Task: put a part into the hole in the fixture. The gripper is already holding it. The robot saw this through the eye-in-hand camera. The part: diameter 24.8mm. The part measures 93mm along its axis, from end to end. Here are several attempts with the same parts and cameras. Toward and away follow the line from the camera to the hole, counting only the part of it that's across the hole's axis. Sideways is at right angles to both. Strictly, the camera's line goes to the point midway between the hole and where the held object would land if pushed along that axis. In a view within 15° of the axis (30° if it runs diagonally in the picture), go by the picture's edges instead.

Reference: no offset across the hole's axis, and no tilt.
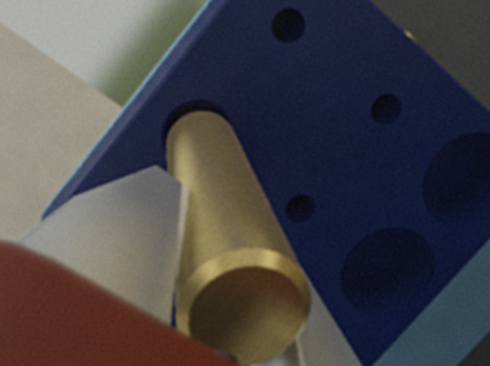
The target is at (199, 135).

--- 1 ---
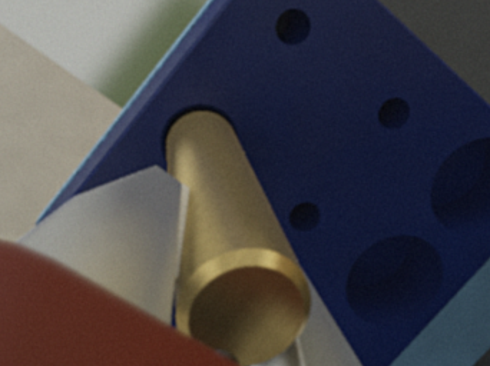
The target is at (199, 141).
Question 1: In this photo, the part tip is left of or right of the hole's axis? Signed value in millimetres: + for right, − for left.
0

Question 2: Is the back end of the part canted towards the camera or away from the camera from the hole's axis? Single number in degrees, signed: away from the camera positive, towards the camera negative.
0

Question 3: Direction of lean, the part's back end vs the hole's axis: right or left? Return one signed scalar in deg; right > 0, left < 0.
0

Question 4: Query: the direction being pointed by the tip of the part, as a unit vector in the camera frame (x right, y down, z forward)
[-0.15, -0.25, 0.96]

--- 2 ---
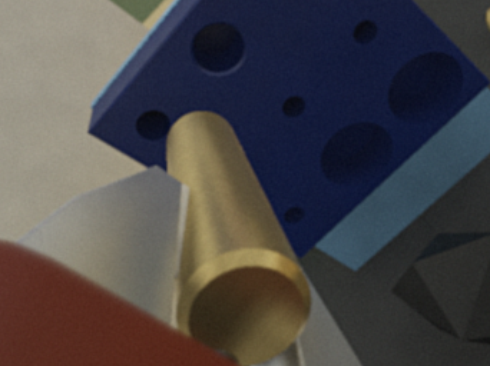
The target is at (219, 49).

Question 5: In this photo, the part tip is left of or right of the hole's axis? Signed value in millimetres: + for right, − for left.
-18

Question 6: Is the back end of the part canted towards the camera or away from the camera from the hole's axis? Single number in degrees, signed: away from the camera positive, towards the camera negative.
-12

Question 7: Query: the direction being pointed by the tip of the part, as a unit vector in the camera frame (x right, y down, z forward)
[-0.15, -0.25, 0.96]

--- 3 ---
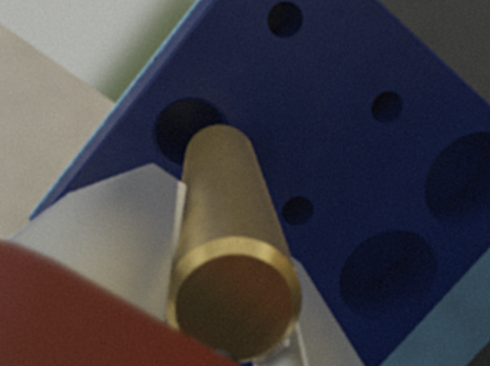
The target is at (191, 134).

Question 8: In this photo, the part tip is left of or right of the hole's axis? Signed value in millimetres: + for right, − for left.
+8

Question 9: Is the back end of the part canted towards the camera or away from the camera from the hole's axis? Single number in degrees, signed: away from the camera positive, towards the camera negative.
-6

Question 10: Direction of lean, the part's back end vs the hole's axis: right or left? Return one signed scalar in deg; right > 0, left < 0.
-4

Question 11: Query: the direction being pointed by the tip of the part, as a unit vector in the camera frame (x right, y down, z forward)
[-0.05, -0.17, 0.98]

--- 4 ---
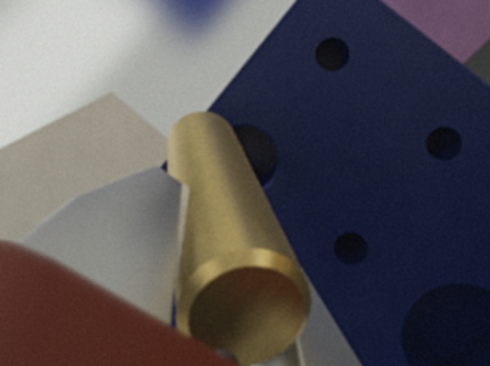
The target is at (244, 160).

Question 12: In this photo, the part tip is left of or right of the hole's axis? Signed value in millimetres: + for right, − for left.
-14

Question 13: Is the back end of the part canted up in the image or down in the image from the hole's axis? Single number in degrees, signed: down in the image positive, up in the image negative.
+12

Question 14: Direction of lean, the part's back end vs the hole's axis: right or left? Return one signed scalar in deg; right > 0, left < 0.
+15

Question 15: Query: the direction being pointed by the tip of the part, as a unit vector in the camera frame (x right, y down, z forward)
[-0.15, -0.25, 0.96]

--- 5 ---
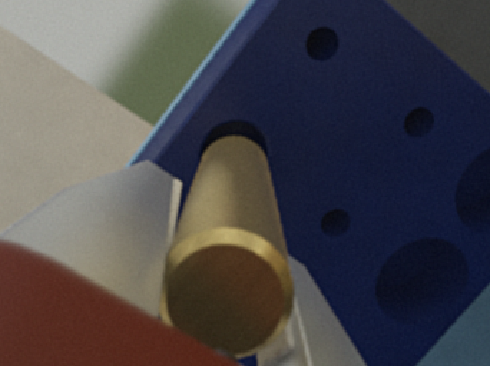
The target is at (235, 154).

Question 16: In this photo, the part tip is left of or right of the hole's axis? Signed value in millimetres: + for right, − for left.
-2

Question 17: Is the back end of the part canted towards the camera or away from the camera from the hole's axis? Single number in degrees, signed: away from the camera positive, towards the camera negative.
-11

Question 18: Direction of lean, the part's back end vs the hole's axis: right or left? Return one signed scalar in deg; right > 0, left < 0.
-6

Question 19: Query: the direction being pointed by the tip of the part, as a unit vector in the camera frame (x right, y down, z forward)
[0.03, -0.11, 0.99]

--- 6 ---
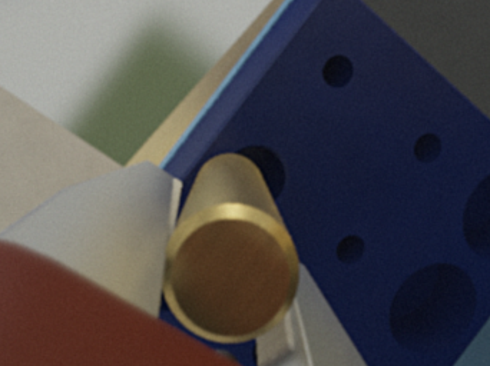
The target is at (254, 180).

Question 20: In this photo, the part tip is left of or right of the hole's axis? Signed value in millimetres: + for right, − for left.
-11

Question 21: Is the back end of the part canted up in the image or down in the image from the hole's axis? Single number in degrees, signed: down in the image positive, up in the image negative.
-10

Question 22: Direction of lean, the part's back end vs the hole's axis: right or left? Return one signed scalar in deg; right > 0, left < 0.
-12

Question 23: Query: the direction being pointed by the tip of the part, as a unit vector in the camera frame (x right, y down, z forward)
[0.00, 0.01, 1.00]

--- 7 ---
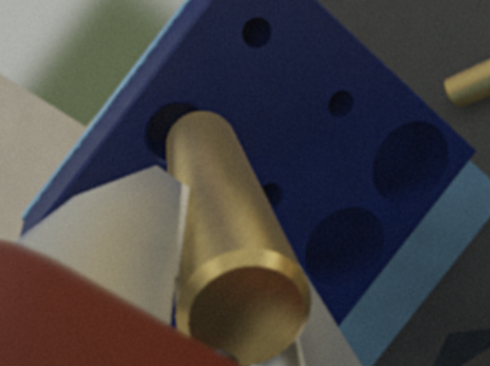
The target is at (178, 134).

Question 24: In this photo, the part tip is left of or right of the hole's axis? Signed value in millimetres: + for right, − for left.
+3

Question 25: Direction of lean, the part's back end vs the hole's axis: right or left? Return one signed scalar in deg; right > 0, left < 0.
-8

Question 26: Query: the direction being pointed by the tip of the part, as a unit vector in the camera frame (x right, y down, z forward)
[-0.15, -0.25, 0.96]
